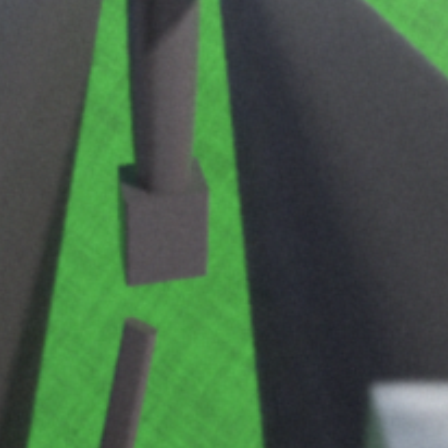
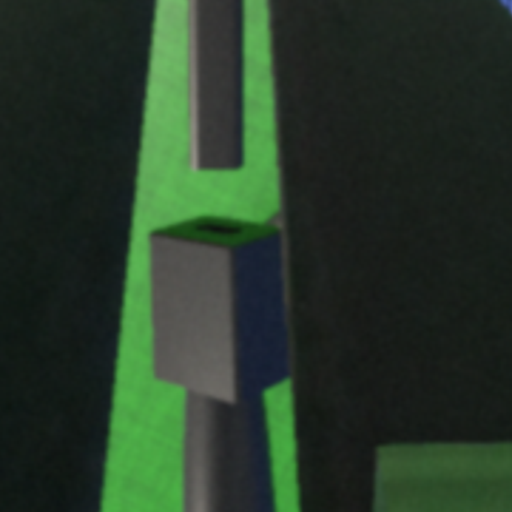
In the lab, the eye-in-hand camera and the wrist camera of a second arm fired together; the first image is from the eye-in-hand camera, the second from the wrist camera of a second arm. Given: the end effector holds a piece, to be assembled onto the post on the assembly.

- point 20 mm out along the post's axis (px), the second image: [217, 341]
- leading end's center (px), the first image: [162, 261]
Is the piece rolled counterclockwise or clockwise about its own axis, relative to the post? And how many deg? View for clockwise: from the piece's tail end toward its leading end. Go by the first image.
42 degrees counterclockwise
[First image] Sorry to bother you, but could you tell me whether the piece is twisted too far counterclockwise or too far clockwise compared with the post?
Counterclockwise
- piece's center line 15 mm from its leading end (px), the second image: [223, 377]
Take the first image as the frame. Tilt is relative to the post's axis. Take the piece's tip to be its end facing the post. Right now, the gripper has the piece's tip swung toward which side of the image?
Right
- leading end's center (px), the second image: [218, 229]
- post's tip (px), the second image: [216, 164]
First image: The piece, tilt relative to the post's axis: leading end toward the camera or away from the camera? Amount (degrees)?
15 degrees away
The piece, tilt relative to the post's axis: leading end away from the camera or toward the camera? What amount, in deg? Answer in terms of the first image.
15 degrees away
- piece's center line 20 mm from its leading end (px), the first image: [162, 147]
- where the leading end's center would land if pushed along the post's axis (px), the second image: [217, 150]
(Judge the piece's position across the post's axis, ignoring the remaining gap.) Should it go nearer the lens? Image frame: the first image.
Yes
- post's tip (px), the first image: [141, 325]
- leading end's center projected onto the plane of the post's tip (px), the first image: [151, 317]
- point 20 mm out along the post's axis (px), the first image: [167, 196]
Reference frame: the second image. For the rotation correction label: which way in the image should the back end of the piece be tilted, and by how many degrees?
Left, 2°
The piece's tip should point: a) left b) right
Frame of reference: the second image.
b
